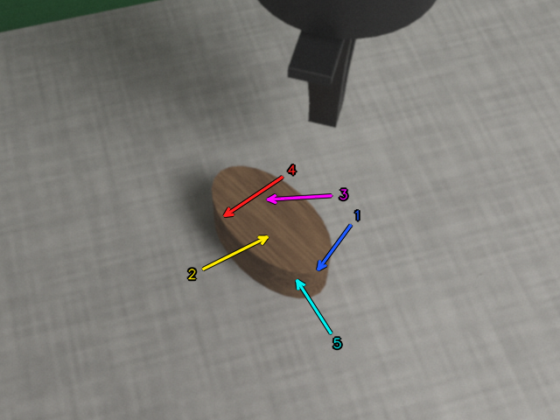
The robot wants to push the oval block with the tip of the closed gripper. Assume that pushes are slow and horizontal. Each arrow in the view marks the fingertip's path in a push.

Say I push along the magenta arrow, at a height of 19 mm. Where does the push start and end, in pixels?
From [330, 195] to [268, 199]

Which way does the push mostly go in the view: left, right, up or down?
left

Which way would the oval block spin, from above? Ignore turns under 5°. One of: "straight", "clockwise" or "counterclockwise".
counterclockwise
